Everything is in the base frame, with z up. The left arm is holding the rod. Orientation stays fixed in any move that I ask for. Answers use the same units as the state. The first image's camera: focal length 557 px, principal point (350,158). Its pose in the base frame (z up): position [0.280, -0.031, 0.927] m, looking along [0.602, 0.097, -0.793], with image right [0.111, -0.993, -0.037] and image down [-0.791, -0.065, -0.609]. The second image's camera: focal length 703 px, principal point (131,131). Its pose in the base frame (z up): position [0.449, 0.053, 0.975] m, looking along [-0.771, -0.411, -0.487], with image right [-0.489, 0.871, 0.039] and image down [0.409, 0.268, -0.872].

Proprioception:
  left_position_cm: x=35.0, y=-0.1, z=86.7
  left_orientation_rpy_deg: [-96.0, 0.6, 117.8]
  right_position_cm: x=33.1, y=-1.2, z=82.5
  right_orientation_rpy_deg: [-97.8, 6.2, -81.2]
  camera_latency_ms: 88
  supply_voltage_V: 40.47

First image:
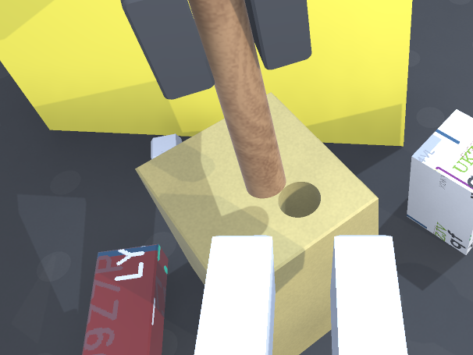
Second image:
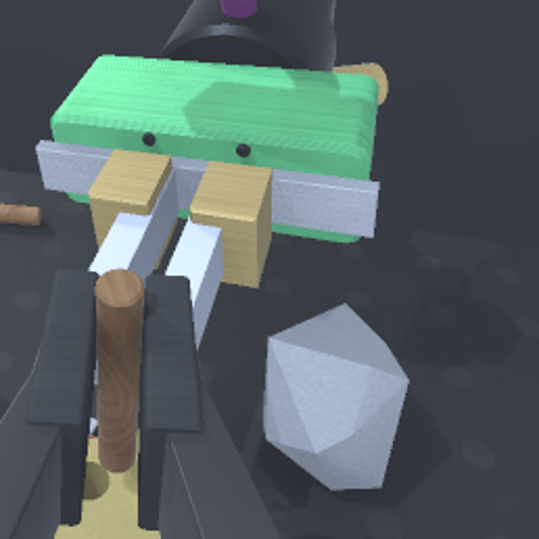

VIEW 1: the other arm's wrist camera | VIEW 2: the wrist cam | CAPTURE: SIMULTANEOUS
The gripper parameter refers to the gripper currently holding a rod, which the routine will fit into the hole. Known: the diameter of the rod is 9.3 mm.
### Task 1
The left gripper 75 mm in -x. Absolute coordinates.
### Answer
x=27.5, y=-0.1, z=86.7
